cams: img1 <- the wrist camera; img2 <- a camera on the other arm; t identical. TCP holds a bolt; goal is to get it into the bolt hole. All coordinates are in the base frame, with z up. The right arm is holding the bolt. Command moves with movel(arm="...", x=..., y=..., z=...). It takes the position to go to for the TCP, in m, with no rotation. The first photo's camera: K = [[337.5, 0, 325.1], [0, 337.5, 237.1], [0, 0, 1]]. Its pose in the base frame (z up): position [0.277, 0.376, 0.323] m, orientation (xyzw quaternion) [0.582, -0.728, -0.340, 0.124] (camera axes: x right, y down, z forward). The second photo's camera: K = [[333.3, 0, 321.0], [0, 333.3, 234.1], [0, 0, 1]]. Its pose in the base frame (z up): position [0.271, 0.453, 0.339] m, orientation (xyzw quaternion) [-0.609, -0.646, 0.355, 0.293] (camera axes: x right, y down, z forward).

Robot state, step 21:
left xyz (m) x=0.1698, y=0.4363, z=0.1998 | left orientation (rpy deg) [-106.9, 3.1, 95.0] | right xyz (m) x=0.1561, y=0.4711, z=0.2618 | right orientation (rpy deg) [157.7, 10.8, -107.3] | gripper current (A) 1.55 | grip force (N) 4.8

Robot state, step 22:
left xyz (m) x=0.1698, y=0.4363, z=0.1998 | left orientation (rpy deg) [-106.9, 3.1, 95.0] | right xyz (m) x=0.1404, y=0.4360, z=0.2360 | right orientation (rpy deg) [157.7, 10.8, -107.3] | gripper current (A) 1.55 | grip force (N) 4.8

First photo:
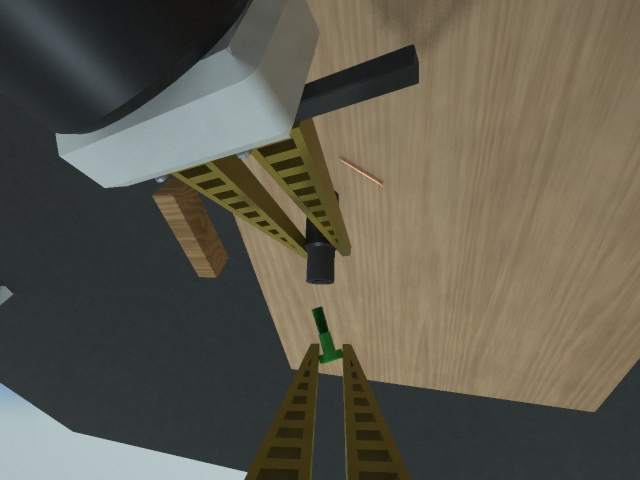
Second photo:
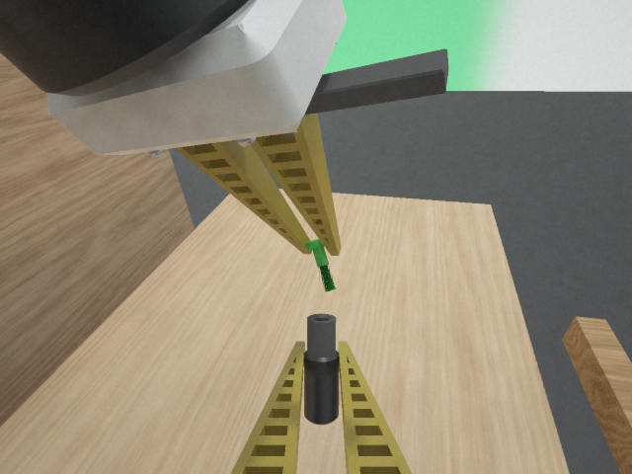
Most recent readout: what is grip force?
4.8 N
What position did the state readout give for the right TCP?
x=0.1404, y=0.4360, z=0.2360
